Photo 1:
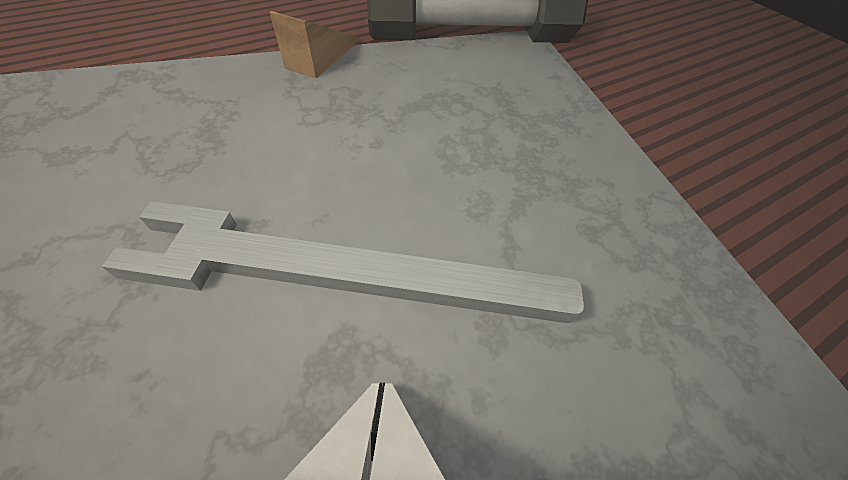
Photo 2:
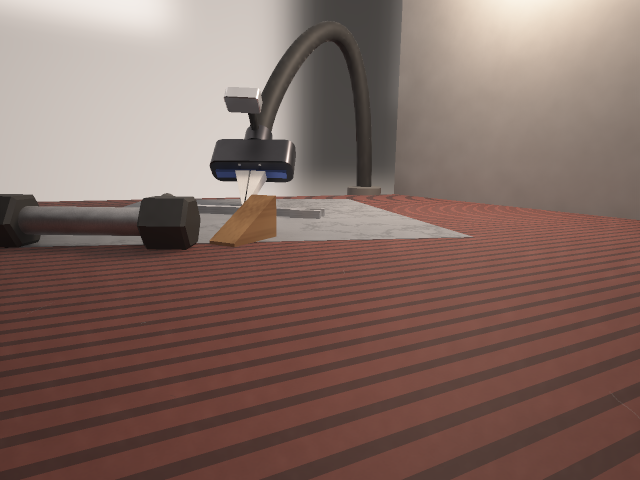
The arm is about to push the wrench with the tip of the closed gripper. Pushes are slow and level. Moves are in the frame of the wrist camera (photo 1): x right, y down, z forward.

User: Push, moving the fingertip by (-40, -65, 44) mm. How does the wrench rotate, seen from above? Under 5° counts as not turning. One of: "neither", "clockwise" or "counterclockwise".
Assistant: neither
